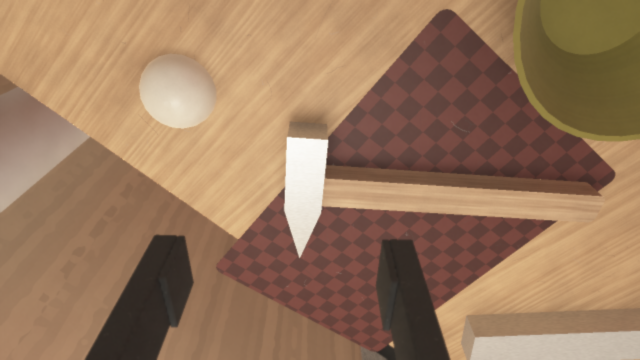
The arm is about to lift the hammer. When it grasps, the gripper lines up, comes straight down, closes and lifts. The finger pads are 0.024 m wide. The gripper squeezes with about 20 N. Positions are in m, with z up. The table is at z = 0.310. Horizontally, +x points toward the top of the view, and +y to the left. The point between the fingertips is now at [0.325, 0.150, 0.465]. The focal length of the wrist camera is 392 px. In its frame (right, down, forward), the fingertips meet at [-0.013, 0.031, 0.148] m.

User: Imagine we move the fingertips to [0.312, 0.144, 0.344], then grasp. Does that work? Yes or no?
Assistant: No
